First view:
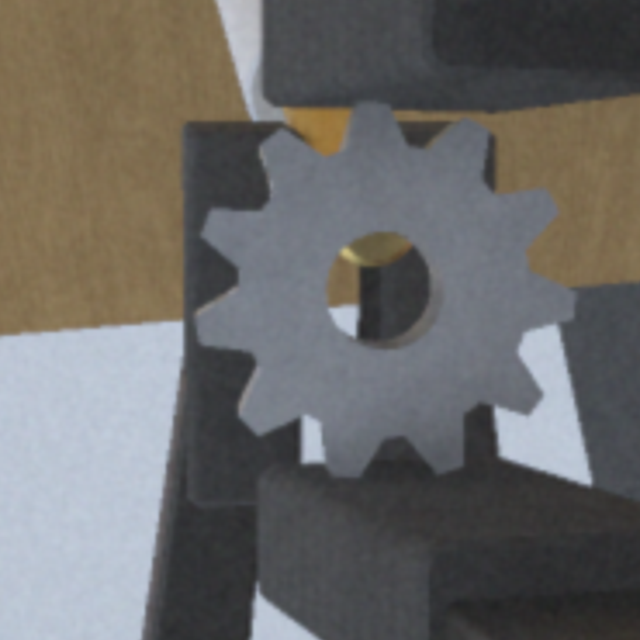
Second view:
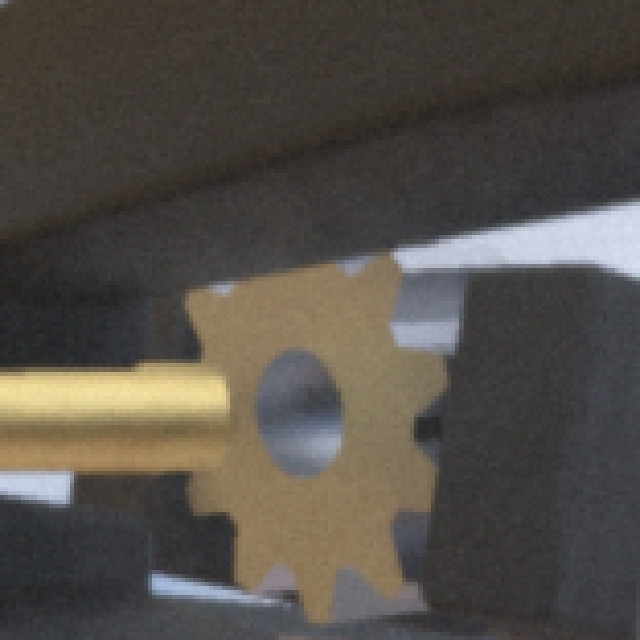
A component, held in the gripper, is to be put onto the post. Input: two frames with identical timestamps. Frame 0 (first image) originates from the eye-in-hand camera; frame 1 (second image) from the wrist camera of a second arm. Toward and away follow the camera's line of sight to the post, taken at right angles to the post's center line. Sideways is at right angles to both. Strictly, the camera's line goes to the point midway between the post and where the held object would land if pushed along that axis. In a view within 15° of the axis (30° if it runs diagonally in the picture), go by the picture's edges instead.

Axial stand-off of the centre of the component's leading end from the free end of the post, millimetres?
3.7 mm
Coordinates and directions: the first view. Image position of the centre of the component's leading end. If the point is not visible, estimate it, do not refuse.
[375, 286]
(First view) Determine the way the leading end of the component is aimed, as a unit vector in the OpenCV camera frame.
[-0.05, 0.00, 1.00]
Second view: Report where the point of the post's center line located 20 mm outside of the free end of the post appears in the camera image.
[513, 415]
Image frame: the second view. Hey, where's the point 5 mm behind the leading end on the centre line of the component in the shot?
[362, 408]
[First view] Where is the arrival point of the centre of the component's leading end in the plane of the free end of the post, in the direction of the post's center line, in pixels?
[369, 270]
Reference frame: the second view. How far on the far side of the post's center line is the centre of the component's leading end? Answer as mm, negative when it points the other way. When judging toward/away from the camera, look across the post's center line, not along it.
-3.4
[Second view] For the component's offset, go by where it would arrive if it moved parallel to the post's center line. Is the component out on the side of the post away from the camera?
No
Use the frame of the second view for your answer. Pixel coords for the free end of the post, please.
[217, 417]
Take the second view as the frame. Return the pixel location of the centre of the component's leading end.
[298, 413]
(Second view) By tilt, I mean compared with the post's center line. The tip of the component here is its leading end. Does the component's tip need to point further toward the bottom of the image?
No
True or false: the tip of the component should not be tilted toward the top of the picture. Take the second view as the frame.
False
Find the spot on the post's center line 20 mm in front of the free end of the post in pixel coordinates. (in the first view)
[416, 310]
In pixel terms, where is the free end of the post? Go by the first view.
[375, 225]
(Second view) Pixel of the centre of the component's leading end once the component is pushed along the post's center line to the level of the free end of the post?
[241, 414]
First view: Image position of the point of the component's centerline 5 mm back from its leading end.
[381, 288]
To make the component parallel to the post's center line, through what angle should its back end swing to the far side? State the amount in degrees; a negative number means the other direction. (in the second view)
-14.7
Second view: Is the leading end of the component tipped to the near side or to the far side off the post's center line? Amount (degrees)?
near side, 14.7°
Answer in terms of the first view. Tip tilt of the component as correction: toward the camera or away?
As correction, the tip should be tilted 14.7° toward the camera.
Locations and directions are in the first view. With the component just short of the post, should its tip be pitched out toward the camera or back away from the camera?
Out toward the camera
